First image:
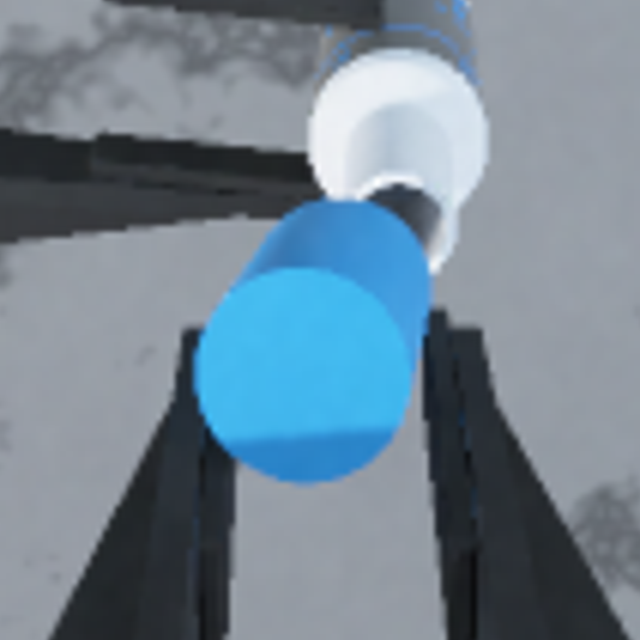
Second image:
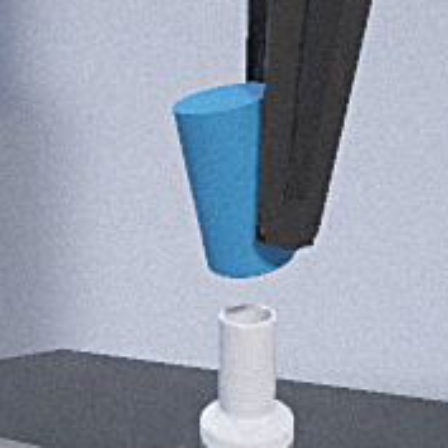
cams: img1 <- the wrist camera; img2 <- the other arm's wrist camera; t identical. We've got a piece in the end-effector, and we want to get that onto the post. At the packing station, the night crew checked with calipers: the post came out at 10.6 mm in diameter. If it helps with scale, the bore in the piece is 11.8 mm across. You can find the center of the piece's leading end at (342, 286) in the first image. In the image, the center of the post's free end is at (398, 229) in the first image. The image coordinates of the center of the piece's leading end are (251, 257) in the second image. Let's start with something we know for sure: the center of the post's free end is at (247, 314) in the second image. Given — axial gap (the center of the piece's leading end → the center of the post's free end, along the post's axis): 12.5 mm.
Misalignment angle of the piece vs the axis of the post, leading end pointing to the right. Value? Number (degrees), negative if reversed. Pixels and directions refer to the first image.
5

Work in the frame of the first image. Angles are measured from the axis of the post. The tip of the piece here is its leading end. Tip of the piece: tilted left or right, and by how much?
Right by 5°

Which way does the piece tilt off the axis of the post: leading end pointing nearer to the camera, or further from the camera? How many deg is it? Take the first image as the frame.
further, 11°

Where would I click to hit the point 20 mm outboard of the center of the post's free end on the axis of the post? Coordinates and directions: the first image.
(399, 326)

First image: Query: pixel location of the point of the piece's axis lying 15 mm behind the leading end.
(321, 332)

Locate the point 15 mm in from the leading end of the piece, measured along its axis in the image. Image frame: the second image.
(235, 173)

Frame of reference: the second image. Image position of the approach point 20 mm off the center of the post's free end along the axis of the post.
(248, 206)

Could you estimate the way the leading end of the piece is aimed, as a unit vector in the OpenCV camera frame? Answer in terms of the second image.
[0.18, 0.84, 0.52]

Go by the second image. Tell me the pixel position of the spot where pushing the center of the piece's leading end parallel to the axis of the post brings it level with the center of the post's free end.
(251, 325)

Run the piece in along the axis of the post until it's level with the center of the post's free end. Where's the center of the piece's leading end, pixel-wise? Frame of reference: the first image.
(346, 228)
